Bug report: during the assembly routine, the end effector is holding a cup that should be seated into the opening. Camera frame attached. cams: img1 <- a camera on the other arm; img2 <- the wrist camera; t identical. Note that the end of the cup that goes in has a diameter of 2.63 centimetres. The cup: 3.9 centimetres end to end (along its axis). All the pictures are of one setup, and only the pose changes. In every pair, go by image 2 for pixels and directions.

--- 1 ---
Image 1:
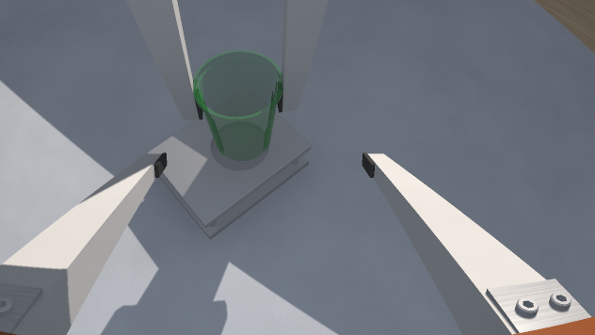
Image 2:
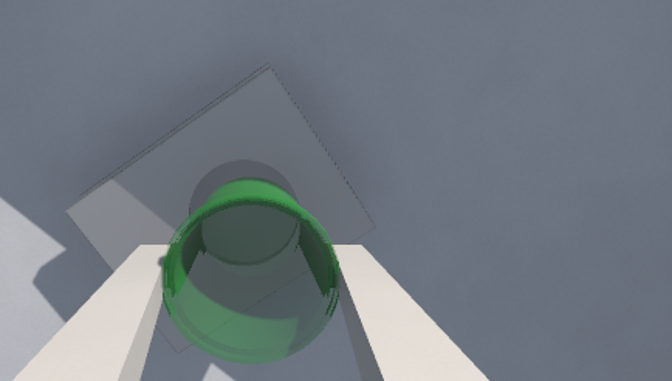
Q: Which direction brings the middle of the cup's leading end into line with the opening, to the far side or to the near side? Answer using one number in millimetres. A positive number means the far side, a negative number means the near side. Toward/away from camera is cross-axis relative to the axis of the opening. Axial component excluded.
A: -1
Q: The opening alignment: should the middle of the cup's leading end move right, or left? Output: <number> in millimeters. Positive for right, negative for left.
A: -2
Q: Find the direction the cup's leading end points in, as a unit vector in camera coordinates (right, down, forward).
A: [0.00, -0.31, 0.95]
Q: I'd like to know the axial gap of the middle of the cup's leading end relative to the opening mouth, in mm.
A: 9

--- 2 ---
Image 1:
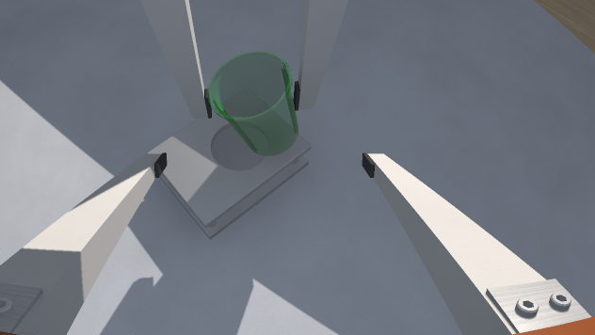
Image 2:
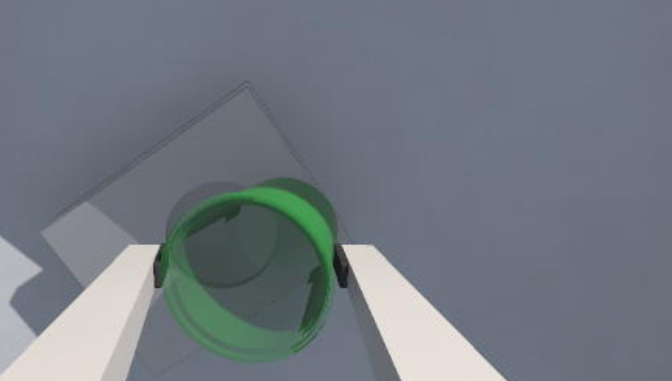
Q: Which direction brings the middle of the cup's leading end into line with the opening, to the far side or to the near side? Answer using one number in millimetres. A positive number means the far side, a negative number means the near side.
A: +3
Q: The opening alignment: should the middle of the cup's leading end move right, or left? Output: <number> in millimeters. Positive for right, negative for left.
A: -16
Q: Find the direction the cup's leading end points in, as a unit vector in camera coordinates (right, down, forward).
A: [0.26, -0.30, 0.92]
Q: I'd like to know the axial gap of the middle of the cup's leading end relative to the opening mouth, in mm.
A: 4

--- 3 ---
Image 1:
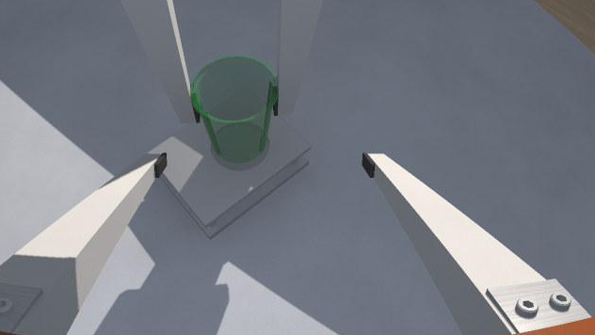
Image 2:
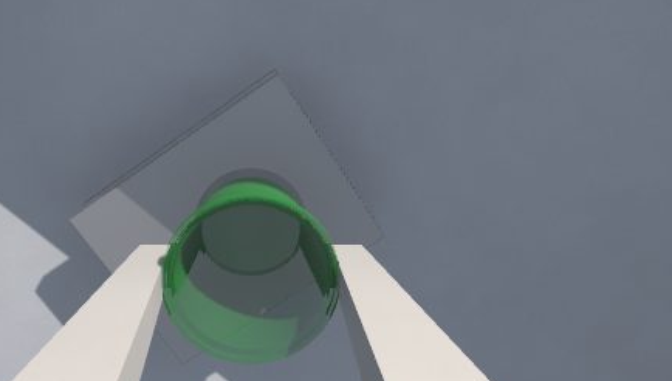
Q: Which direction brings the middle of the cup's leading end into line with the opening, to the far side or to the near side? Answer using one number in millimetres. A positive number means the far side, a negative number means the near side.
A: 0
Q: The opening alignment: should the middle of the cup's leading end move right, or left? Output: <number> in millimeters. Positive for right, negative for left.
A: 0
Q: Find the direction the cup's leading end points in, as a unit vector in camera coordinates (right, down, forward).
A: [0.00, -0.31, 0.95]
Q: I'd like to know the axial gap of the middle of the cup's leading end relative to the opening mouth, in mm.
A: 5

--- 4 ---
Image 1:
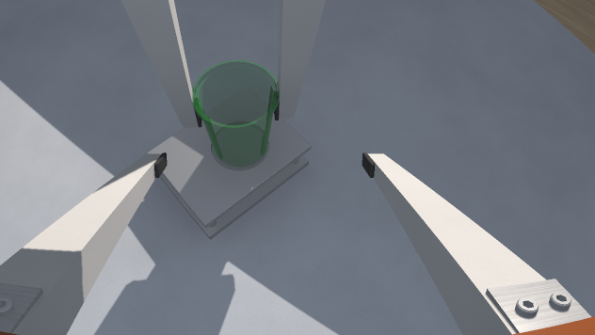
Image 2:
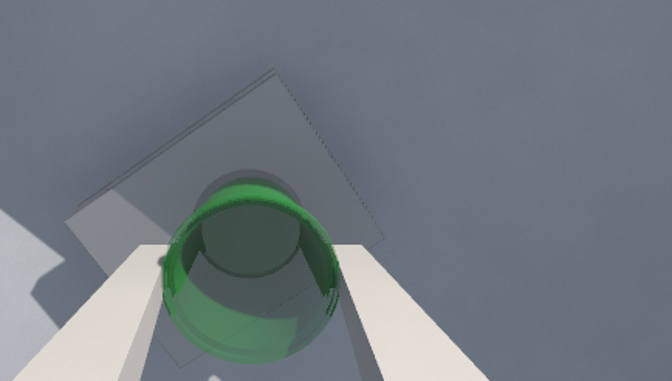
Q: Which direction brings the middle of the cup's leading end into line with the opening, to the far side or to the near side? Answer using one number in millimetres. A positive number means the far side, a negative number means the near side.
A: 0
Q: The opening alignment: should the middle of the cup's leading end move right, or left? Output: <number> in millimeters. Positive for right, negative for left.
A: 0
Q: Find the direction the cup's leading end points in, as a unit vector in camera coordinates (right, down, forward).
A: [0.00, -0.31, 0.95]
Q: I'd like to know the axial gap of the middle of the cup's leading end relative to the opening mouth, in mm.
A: 2
